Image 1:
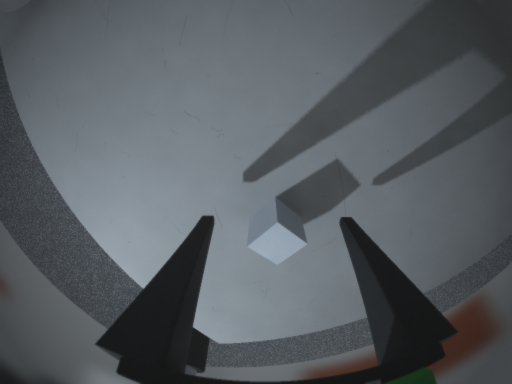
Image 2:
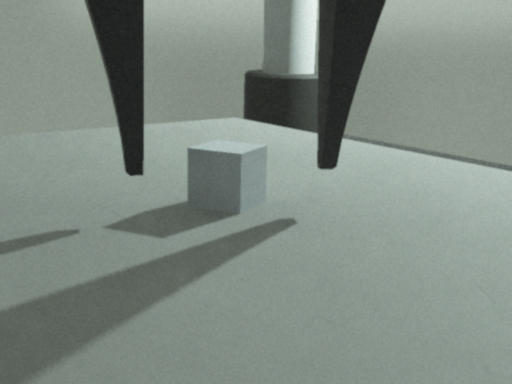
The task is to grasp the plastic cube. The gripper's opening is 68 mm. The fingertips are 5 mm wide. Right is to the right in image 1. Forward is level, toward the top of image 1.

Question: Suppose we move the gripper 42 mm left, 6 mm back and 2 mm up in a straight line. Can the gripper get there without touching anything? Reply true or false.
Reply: false
